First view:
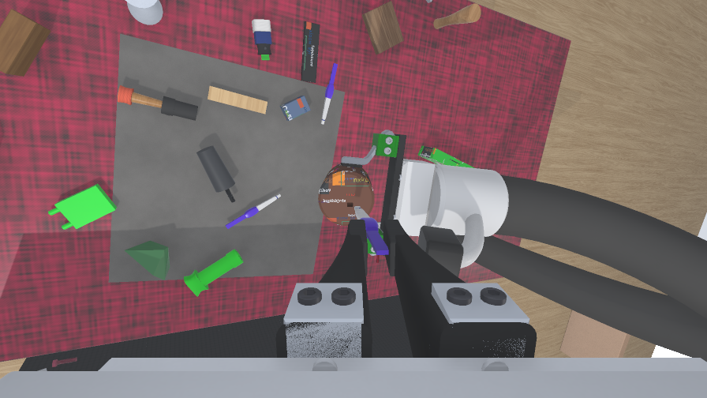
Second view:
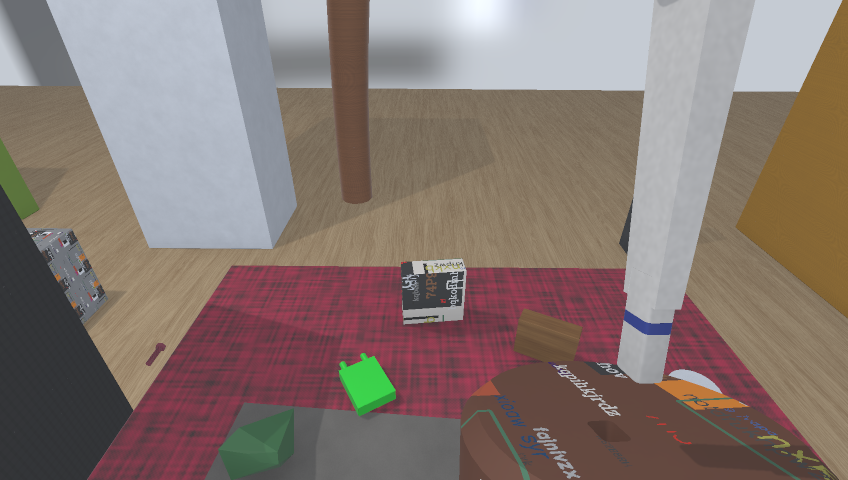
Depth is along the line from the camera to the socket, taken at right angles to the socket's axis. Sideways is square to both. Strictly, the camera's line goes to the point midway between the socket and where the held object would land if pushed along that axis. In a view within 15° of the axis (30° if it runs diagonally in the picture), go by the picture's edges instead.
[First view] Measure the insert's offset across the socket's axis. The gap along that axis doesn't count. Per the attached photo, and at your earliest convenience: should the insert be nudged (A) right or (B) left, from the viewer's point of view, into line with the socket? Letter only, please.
B

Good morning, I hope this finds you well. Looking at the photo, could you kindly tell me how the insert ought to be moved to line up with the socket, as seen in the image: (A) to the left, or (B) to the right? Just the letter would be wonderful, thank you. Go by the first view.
A

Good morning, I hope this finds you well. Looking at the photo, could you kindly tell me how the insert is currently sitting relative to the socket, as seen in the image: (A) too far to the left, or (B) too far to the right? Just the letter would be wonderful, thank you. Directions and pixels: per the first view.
B

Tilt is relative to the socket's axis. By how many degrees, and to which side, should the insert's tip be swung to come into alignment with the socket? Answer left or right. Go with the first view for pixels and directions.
7 degrees, right

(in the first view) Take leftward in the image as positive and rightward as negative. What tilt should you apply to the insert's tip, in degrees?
-7°

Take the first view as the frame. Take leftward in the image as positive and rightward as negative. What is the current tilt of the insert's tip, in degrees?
7°
